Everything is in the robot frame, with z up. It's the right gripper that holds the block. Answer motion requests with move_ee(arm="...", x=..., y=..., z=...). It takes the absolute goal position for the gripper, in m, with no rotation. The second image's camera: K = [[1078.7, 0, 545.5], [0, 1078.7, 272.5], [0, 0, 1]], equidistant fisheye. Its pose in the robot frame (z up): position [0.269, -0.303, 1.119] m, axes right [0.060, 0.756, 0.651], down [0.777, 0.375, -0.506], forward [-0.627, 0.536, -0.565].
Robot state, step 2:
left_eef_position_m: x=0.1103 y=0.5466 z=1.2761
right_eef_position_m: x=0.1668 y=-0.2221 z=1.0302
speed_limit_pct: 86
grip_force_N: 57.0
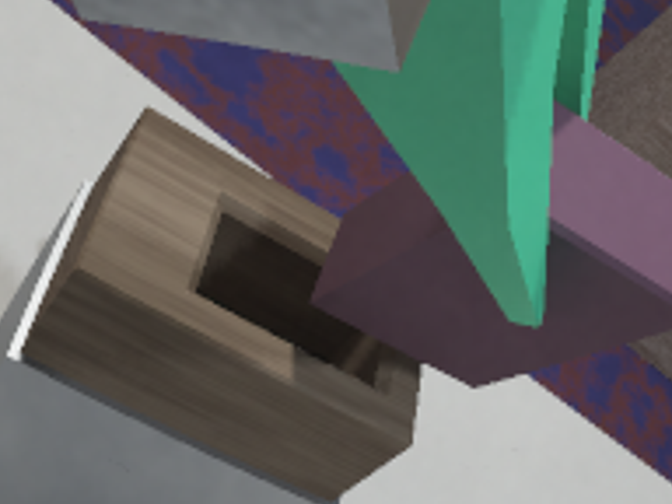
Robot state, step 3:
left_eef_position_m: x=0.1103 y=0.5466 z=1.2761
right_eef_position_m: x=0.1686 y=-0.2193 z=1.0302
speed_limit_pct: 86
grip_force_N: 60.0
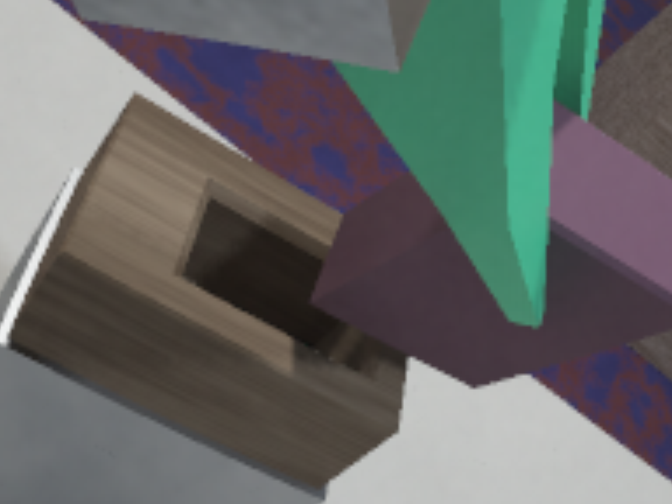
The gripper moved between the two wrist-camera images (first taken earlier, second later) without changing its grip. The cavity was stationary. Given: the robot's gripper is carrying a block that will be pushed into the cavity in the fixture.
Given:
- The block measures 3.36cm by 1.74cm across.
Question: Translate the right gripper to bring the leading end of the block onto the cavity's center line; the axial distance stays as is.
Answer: move_ee(arm="right", x=0.1668, y=-0.2380, z=1.0302)
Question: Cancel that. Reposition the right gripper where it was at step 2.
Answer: move_ee(arm="right", x=0.1668, y=-0.2221, z=1.0302)
